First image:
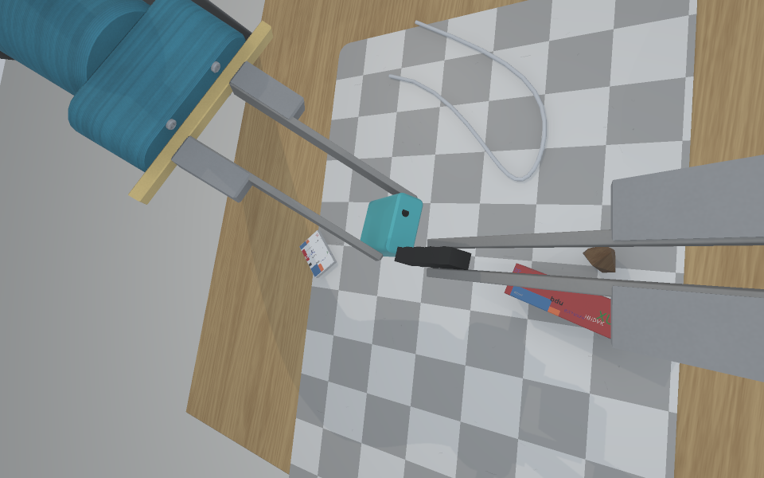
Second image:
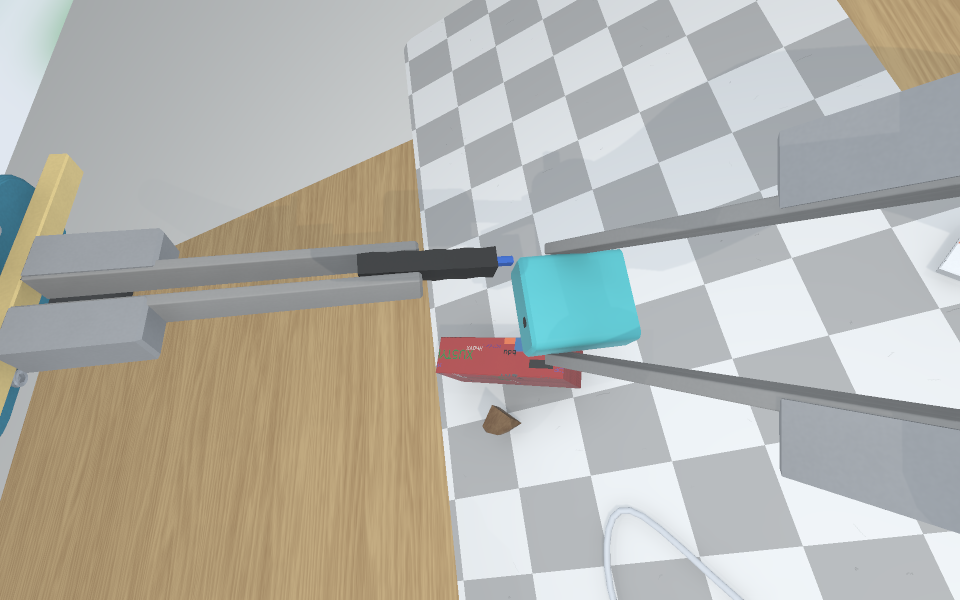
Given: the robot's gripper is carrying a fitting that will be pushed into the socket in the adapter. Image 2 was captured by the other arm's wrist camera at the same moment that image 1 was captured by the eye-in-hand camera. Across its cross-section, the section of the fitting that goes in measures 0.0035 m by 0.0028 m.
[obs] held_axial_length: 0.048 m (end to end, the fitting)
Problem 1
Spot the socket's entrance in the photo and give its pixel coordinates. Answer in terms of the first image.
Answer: (405, 212)

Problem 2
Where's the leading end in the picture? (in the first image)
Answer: (399, 256)

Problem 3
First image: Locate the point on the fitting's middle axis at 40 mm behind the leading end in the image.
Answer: (447, 258)

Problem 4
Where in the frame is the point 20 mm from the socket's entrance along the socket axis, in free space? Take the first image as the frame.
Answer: (428, 208)

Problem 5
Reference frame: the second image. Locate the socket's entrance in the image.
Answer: (524, 323)

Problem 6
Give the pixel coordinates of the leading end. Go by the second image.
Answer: (512, 261)

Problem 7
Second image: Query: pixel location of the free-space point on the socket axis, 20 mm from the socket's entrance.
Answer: (459, 330)

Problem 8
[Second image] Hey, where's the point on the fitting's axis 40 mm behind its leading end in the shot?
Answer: (385, 267)

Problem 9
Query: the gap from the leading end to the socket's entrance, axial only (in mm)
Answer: 0 mm

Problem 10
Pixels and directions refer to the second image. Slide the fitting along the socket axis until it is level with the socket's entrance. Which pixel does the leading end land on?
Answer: (513, 261)

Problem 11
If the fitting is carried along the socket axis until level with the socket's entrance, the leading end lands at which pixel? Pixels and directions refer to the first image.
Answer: (398, 256)

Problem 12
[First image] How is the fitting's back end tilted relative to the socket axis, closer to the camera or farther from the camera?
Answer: Closer

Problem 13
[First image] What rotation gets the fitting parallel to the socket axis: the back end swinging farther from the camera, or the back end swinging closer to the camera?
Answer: Farther

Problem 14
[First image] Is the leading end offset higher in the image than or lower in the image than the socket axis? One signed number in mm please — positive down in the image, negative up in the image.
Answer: 20

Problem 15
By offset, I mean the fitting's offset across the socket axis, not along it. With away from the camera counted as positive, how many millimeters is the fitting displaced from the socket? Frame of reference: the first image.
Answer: -6 mm

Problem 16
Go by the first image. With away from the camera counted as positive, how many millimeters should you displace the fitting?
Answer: 6 mm

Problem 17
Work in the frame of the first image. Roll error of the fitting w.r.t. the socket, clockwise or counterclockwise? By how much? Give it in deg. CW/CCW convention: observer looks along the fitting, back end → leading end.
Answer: Unclear from this view: probably between 14 degrees clockwise and 22 degrees counterclockwise. I'd look again from closer, or from another side.

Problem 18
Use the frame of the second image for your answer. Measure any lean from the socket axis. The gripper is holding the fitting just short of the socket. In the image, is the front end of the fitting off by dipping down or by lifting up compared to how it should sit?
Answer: down
